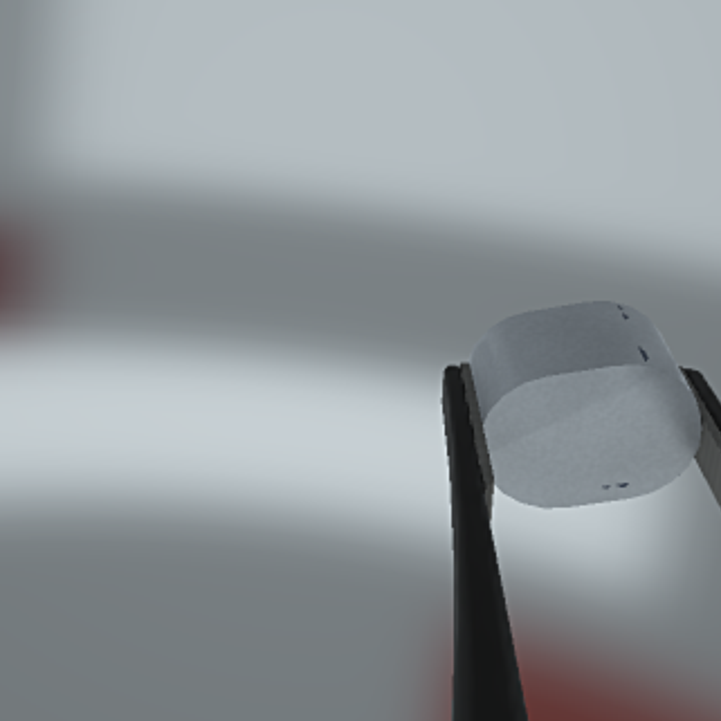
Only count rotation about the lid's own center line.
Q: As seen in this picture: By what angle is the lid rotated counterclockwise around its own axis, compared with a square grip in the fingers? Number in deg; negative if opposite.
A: 12
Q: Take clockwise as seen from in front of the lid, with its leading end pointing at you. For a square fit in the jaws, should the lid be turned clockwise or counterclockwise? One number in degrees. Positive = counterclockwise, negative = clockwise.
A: 12
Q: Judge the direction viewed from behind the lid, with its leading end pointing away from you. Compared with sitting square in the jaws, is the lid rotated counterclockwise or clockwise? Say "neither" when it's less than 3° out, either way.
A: Counterclockwise
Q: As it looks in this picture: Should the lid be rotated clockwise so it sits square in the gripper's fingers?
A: Yes
